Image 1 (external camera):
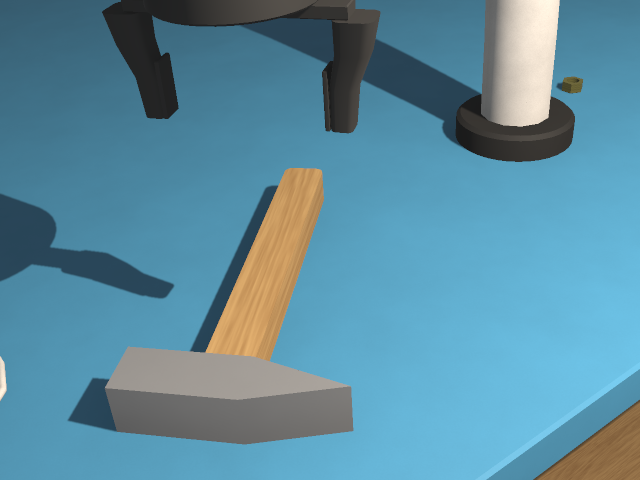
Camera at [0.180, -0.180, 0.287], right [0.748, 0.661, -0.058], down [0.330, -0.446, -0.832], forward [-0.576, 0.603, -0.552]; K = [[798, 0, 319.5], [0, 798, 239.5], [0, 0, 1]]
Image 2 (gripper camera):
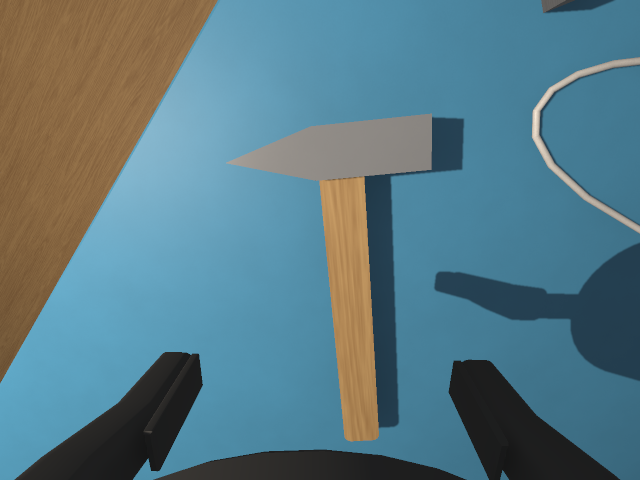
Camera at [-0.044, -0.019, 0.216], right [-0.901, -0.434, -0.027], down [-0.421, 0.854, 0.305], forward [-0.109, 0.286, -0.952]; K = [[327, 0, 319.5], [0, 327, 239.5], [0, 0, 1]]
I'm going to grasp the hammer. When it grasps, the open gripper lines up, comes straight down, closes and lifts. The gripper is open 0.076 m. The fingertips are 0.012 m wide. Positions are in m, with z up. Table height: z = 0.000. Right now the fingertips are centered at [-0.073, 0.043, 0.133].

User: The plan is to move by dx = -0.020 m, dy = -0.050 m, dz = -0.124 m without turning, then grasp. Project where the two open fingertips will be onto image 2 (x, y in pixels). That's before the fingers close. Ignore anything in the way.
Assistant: [330, 188] and [452, 190]

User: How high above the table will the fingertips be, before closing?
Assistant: 0.010 m

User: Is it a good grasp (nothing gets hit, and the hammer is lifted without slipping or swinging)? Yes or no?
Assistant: No
